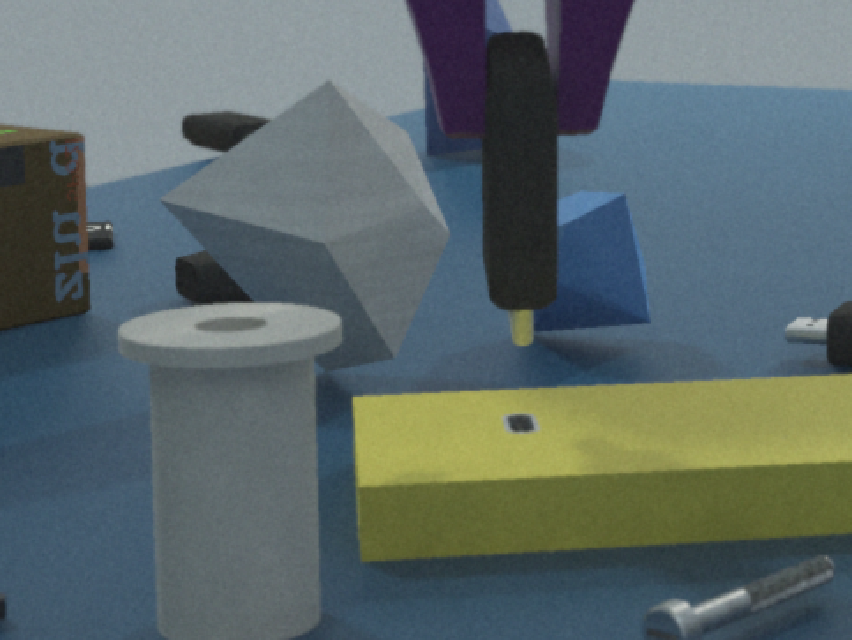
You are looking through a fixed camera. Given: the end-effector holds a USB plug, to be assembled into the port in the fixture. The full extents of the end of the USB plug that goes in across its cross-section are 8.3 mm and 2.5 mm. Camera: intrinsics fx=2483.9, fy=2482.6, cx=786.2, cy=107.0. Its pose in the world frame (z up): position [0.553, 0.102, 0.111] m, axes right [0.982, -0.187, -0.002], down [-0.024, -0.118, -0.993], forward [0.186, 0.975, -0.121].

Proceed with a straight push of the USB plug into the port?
Not yet. Tilt the USB plug's upper end 25° further from the camera, pivoting on its tip. Then guide it straight in.
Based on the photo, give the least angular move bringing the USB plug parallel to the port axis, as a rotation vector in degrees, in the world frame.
[-25, 1, 0]
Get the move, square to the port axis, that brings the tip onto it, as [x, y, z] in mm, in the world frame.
[-0.1, 0.0, 0.0]
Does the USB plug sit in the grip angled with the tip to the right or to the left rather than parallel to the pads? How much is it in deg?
right, 2°
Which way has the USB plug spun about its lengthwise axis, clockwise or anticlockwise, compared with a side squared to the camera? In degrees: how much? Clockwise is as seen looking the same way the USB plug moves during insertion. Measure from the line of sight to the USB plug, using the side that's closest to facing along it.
anticlockwise, 6°
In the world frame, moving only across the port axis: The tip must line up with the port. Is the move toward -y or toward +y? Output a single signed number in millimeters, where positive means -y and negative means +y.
0.0
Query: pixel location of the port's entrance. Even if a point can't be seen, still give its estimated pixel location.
[520, 423]
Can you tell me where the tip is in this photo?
[520, 326]
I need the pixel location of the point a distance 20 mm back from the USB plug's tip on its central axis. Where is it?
[519, 187]
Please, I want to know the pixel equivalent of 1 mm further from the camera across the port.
2.0
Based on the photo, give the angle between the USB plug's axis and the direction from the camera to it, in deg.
53°
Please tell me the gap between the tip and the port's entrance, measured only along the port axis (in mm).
11.9 mm
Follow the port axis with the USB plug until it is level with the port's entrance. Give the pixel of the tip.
[521, 423]
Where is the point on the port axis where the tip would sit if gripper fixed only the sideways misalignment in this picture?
[519, 326]
